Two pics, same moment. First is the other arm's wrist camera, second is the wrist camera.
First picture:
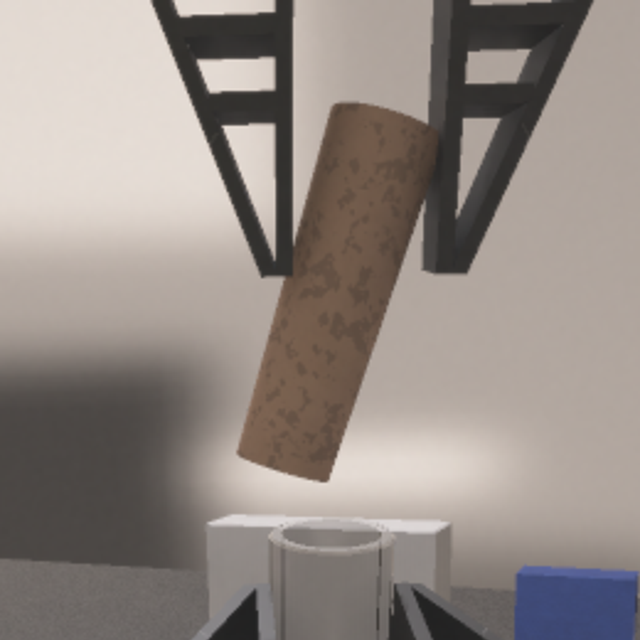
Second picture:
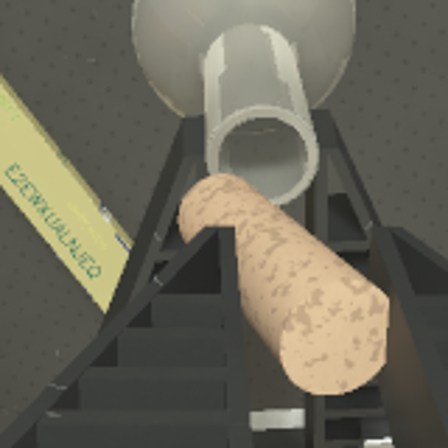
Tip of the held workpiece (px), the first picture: (282, 467)
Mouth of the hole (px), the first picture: (331, 533)
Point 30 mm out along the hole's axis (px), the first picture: (336, 300)
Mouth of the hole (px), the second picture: (262, 159)
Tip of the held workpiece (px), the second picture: (219, 215)
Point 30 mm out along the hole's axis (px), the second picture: (276, 253)
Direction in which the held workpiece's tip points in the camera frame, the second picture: [-0.30, -0.34, 0.89]
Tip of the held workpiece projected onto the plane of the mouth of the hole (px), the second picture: (218, 186)
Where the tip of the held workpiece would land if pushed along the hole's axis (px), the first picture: (282, 542)
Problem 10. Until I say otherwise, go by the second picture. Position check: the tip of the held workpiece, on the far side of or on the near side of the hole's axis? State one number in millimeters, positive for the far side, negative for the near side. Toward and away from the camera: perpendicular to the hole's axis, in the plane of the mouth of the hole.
4
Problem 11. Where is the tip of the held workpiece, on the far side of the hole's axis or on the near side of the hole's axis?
Far side
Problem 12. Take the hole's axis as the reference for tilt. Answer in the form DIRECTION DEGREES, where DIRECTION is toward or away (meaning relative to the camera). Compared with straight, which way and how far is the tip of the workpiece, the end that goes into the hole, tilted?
away 4
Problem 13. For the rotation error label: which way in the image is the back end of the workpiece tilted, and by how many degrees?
Right, 18°
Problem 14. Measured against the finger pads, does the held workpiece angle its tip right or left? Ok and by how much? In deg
Left, 17 degrees
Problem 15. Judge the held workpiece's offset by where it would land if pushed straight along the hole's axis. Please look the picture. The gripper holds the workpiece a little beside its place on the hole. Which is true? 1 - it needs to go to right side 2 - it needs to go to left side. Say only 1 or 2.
1
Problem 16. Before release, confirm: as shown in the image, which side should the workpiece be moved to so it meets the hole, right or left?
Right
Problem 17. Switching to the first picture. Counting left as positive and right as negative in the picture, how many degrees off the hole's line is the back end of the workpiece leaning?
-17°
